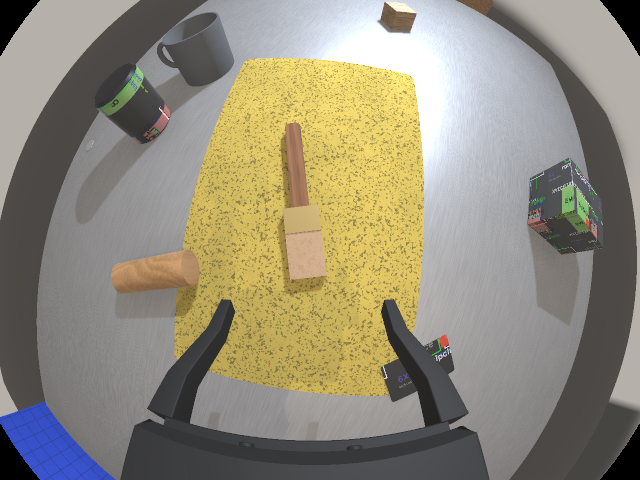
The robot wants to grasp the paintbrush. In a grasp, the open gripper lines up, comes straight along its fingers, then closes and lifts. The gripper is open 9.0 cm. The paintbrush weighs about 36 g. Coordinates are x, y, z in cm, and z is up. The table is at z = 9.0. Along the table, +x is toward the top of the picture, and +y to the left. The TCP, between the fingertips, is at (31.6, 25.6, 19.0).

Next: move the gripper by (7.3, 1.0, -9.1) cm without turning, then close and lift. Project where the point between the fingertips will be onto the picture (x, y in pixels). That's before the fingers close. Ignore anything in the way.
(301, 220)

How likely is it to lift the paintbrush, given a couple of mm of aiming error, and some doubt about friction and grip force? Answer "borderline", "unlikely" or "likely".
likely

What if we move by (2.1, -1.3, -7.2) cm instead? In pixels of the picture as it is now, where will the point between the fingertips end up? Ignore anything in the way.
(325, 272)

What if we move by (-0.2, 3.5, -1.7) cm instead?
(255, 306)

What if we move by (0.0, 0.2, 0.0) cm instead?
(303, 308)

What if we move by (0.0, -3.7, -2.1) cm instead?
(363, 303)
